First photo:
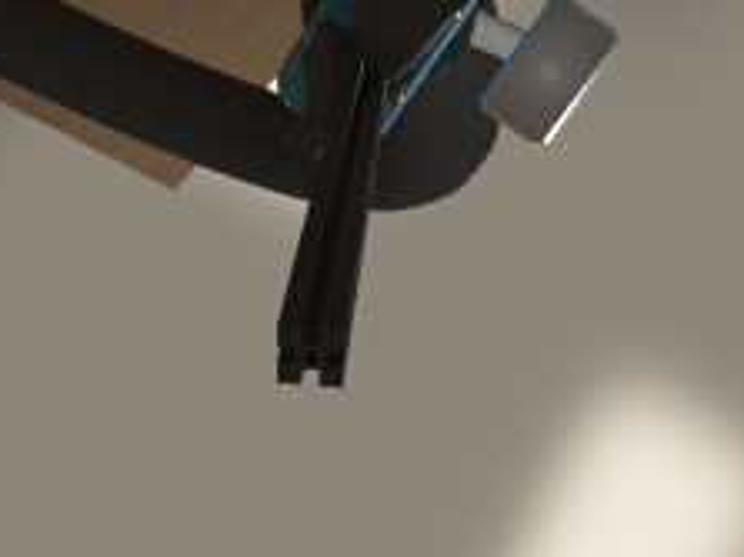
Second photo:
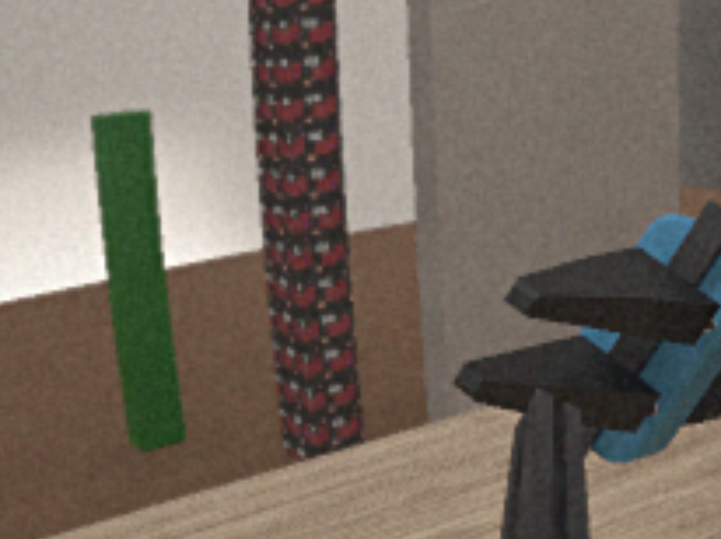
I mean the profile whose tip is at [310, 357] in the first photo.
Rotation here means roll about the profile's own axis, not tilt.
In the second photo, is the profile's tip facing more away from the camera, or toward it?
away
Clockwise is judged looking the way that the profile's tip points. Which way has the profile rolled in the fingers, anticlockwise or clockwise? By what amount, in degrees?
clockwise, 30°
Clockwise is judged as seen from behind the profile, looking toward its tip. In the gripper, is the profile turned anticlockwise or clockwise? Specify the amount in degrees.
clockwise, 30°
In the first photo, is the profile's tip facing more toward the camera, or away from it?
toward
